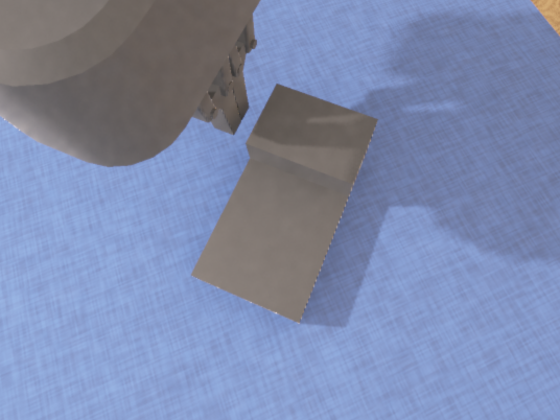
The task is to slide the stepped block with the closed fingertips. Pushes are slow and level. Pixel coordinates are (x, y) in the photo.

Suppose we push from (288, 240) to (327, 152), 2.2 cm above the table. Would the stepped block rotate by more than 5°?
Yes.
